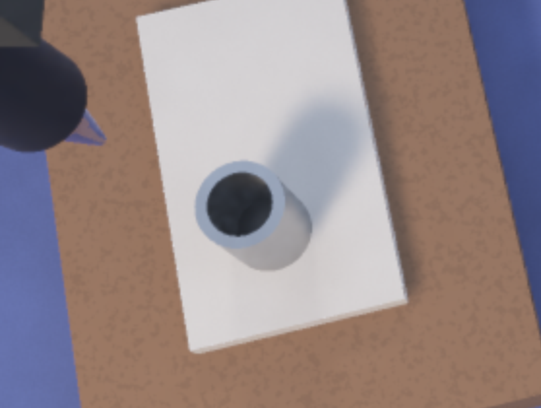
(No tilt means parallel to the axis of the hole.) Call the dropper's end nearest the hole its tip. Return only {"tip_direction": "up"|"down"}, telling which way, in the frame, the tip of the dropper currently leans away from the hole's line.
{"tip_direction": "up"}
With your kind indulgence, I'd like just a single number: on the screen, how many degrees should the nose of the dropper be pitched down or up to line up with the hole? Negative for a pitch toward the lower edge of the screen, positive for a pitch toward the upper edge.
-3°
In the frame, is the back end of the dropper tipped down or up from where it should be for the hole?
down
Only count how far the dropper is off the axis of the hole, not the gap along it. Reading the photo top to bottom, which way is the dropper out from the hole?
Toward the bottom
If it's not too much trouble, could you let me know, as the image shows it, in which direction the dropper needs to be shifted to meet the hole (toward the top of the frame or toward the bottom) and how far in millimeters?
Toward the top of the frame, 8.3 mm
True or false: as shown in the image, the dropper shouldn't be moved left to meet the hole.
True
